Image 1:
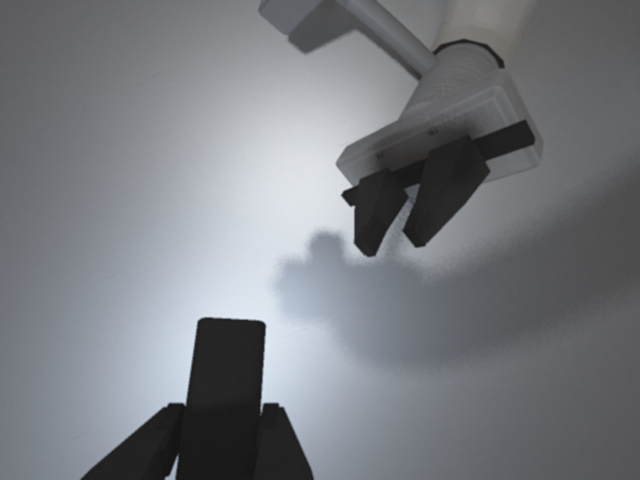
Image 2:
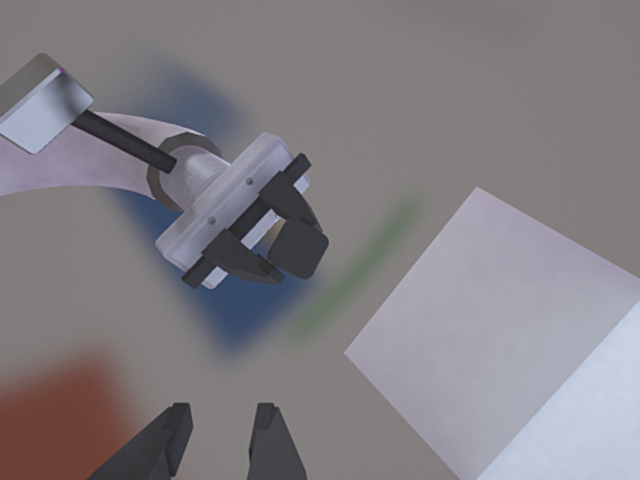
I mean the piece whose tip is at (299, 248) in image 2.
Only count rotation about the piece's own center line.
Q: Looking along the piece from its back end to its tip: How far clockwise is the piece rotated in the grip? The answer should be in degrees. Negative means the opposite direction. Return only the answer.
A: 13
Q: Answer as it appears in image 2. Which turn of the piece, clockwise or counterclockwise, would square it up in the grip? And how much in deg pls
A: 13° clockwise
